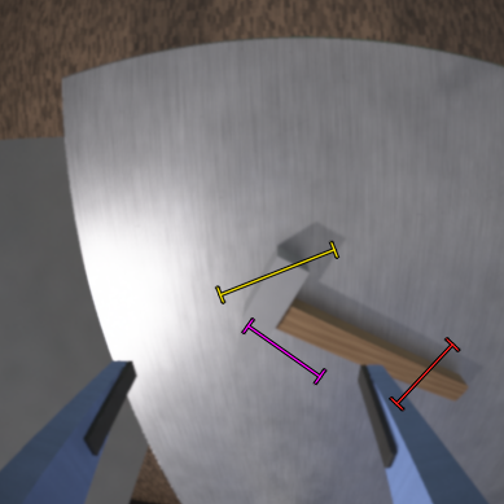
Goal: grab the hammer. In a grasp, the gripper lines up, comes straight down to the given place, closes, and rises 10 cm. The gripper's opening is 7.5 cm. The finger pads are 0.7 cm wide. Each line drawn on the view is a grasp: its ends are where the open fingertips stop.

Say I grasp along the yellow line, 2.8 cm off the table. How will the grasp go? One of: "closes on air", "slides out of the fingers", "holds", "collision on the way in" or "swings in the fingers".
closes on air
